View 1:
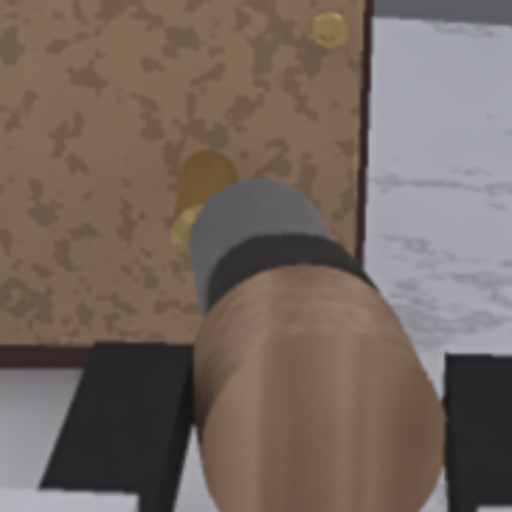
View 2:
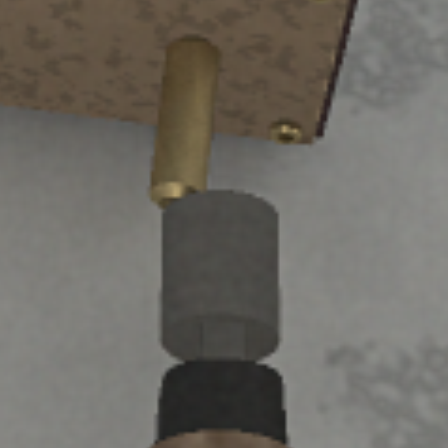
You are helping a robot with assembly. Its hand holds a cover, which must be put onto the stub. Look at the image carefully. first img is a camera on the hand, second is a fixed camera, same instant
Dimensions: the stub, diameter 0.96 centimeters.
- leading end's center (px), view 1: (257, 244)
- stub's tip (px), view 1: (204, 240)
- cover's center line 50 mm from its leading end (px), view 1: (304, 385)
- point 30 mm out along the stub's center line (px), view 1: (199, 319)
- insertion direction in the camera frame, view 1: [-0.08, -0.37, 0.93]
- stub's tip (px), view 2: (175, 205)
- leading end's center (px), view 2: (220, 217)
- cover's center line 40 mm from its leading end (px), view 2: (220, 432)
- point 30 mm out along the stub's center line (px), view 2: (157, 364)
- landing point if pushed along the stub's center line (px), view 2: (220, 211)
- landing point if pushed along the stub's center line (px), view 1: (257, 242)
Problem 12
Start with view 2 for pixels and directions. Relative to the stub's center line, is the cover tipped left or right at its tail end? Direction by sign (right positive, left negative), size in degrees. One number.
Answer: 5.5
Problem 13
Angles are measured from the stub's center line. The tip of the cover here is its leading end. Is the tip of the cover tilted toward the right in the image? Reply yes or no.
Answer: no
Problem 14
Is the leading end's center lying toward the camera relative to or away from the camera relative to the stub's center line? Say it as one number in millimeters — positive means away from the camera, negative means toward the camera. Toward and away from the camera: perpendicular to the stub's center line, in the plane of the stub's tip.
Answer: 0
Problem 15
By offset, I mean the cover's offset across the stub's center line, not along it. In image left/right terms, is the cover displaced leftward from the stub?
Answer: No
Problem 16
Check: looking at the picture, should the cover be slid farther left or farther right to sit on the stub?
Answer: Farther left
